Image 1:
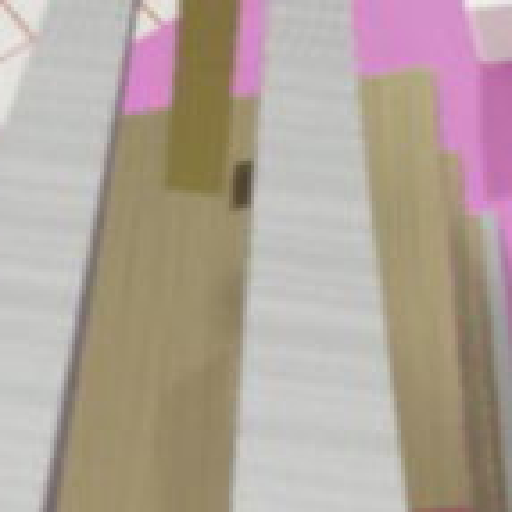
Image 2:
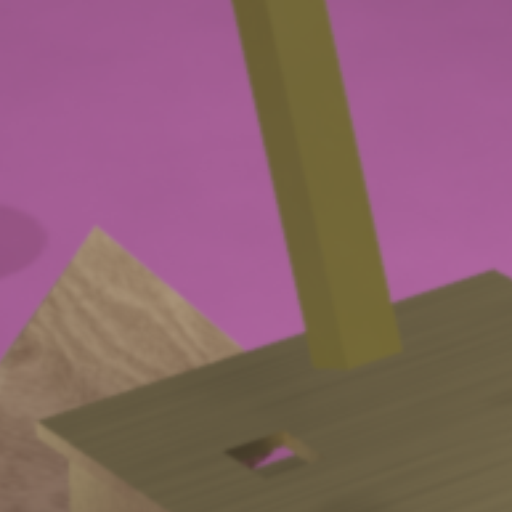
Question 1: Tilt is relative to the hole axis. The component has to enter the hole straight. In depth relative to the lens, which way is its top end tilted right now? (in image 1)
Toward the lens
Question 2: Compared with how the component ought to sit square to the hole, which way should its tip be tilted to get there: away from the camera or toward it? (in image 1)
Toward it
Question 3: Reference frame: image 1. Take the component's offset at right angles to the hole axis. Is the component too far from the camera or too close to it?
Too close to the camera, by 6.0 mm.
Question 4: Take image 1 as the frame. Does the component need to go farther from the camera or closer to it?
Farther from the camera, by 6.0 mm.
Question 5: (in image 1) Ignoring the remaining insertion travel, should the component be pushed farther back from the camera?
Yes.
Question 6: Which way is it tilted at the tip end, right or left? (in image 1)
left
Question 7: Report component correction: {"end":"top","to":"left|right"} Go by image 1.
{"end":"top","to":"left"}
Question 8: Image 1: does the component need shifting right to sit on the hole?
yes
